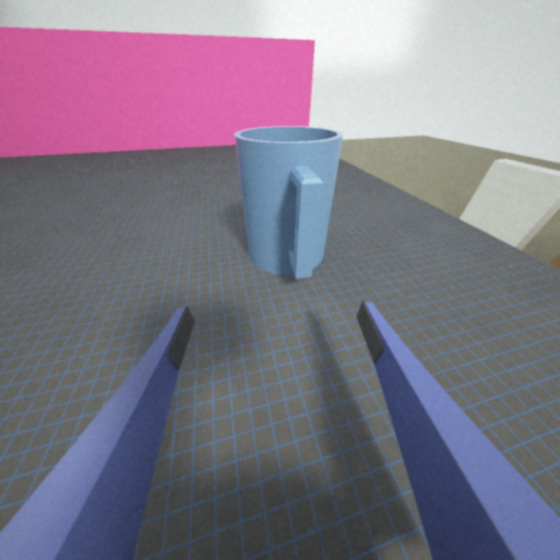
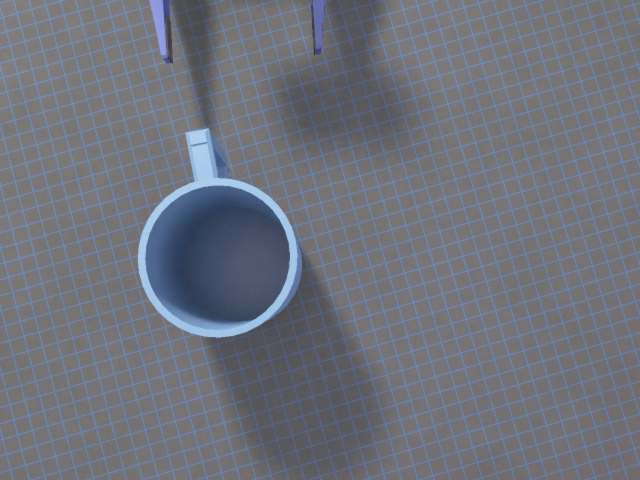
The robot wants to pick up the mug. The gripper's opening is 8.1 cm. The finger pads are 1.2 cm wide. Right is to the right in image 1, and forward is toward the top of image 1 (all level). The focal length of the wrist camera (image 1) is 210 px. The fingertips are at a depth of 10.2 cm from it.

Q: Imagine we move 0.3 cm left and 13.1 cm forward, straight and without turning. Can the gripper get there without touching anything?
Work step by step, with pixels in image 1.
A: Path of the gripper's tip: (276, 311) to (275, 203)
Height above the table: 4.4 cm to 4.4 cm
After 9.3 cm, a finger hits the mug at (325, 214).
Answer: No.
